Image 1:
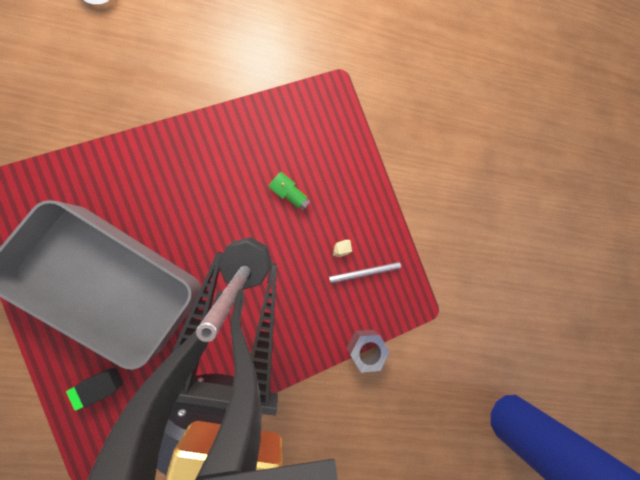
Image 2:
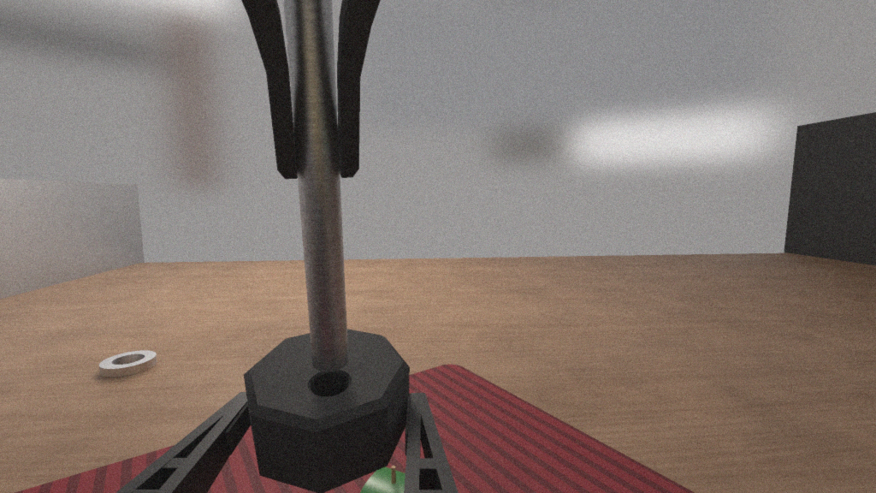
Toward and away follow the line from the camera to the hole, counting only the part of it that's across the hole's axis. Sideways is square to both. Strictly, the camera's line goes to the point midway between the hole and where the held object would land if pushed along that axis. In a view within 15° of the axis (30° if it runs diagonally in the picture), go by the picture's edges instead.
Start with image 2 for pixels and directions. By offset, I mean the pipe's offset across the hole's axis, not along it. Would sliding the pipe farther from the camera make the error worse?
Yes

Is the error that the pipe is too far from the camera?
Yes

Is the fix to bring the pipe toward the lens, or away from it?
Toward the lens, 3 mm.
